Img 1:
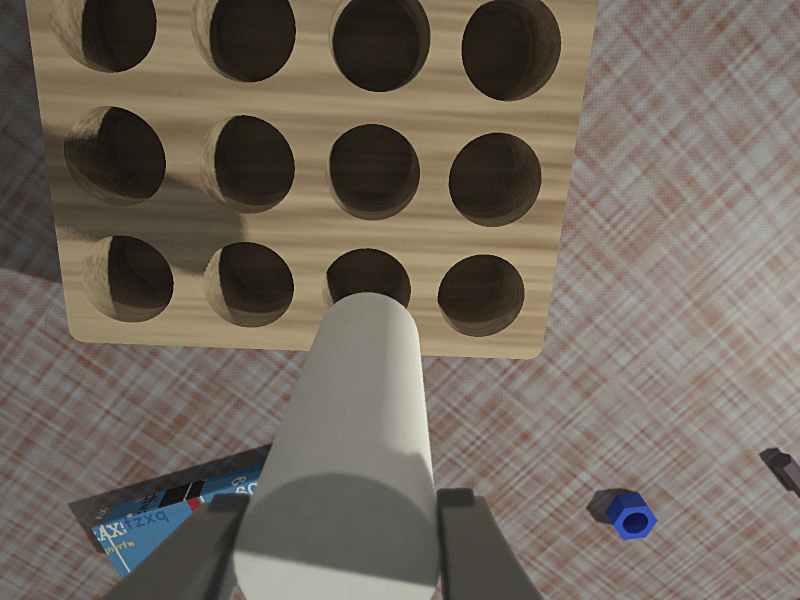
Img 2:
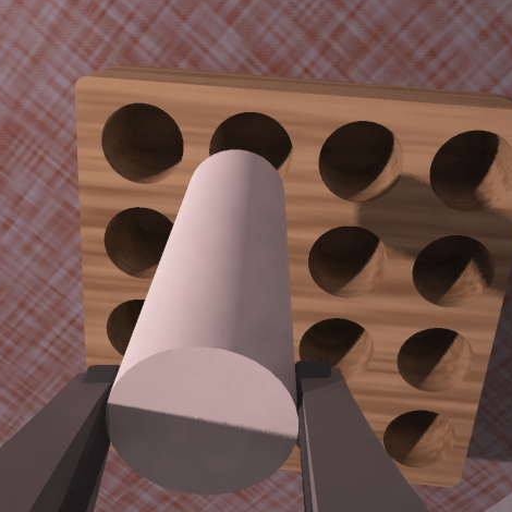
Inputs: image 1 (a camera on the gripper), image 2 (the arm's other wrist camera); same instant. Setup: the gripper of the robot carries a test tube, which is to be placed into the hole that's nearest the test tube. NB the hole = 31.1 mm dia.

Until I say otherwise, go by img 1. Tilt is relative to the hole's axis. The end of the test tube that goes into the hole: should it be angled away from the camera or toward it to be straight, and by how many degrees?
Toward the camera, 3°
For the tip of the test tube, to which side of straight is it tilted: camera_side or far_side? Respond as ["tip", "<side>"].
["tip", "far_side"]
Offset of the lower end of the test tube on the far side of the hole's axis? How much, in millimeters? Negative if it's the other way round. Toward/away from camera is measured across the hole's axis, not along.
-0.7
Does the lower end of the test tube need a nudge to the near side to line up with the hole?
no
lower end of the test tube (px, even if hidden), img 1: (368, 339)
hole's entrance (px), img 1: (366, 291)
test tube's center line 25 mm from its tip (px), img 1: (363, 376)
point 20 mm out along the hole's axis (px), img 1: (366, 311)
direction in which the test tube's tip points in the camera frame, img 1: [0.00, -0.28, 0.96]
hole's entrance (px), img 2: (250, 153)
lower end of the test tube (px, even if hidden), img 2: (236, 194)
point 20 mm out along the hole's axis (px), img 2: (245, 168)
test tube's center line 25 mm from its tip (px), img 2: (231, 232)
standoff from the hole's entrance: 43.6 mm
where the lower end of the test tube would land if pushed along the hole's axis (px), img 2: (249, 155)
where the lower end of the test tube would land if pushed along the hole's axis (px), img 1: (367, 289)
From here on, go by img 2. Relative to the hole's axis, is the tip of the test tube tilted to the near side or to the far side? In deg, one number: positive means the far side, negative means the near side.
-2
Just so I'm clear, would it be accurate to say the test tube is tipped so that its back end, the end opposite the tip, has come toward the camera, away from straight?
No
